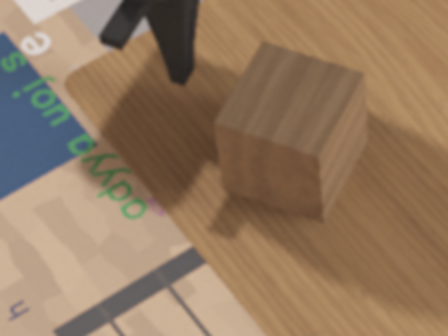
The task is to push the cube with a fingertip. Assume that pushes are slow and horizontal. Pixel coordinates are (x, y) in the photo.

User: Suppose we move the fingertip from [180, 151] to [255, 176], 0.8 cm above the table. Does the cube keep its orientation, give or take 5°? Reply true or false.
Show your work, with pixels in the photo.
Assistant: In the photo, it goes mostly right.
The center of mass is at [293, 132]. Projected to the push's height, it's at [295, 154].
The push's line passes below the center of mass.
Pushing right, below the center of mass, turns it counterclockwise.
Answer: false
